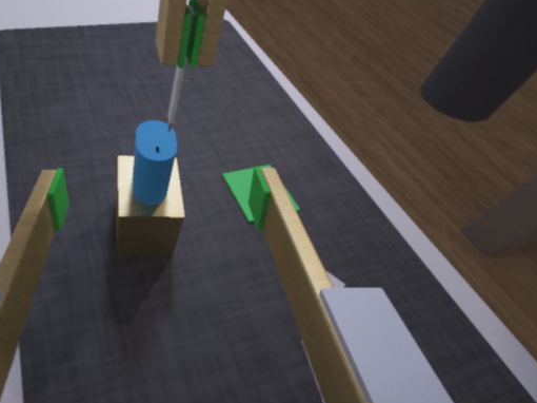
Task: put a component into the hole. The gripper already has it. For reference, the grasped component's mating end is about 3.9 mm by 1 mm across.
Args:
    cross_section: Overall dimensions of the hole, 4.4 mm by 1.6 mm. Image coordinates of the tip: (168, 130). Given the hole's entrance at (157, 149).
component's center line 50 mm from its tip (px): (188, 27)
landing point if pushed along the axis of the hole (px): (164, 151)
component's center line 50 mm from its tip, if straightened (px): (187, 27)

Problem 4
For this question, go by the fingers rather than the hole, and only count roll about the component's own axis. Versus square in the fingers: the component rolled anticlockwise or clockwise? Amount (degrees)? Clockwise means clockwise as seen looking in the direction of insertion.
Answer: Can't tell exactly from this view: probably between 26 degrees clockwise and 18 degrees anticlockwise. A closer look or another angle would help.

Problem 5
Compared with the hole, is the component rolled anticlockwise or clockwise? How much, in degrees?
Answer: Can't tell exactly from this view: somewhere between 14 degrees clockwise and 31 degrees anticlockwise. A closer look or another angle would help.

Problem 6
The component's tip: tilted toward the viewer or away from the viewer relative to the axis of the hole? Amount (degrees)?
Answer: toward, 1 degree
